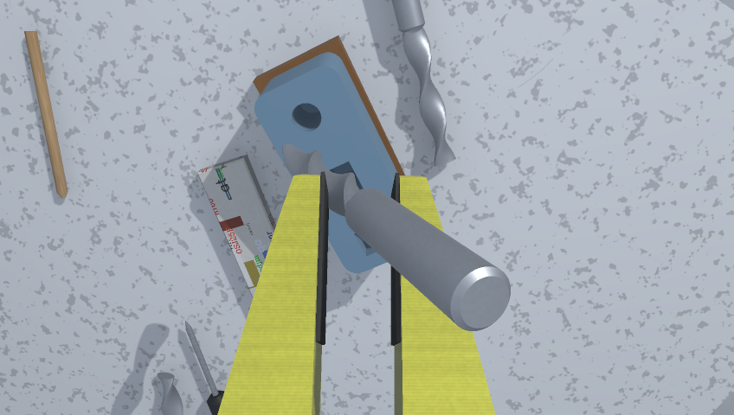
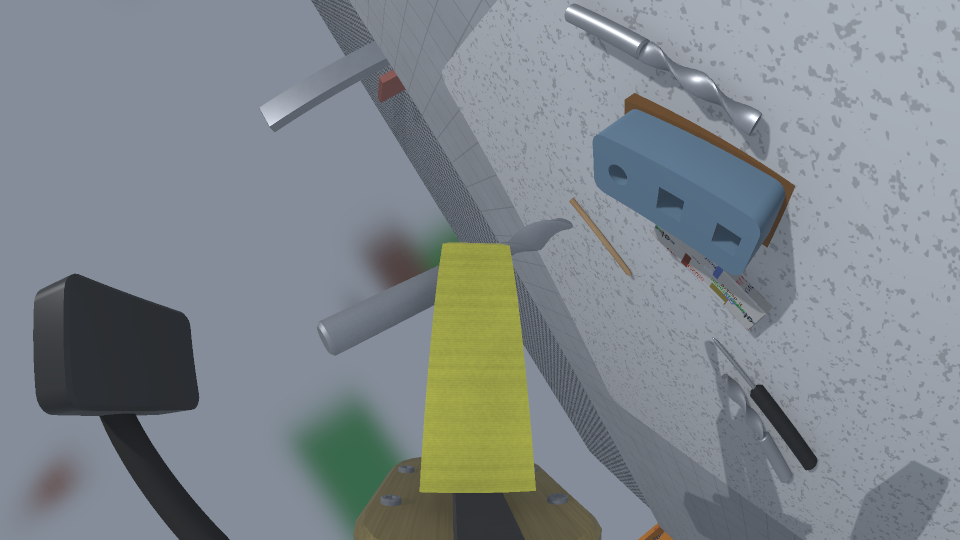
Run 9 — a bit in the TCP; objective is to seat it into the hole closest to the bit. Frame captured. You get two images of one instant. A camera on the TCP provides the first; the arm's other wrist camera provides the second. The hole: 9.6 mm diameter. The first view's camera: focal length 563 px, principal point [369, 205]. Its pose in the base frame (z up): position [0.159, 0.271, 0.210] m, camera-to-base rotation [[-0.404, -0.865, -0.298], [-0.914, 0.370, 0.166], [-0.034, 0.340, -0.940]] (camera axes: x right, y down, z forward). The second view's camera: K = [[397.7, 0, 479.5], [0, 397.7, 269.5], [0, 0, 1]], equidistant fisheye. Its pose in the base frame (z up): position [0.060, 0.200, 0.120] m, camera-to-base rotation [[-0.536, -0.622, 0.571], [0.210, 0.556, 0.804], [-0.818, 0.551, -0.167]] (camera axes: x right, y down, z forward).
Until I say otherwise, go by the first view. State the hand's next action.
Tilt the bit's rear end 19° to the left and 14° further from the camera, pivoting on its leading end. Shift the bit 0.8 mm nearer to the camera. Then push it straight in.
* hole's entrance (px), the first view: [306, 117]
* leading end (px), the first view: [295, 155]
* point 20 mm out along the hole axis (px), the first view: [300, 137]
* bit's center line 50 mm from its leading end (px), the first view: [367, 211]
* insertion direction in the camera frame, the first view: [-0.01, -0.42, 0.91]
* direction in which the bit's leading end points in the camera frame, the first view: [-0.39, -0.29, 0.88]
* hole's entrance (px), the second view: [617, 174]
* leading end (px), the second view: [562, 223]
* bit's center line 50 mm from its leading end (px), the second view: [451, 277]
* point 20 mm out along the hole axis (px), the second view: [585, 202]
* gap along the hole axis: 33.2 mm
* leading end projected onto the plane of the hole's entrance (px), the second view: [619, 176]
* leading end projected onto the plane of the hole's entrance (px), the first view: [307, 120]
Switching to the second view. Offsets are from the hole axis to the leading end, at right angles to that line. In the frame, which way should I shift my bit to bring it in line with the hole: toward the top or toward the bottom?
top
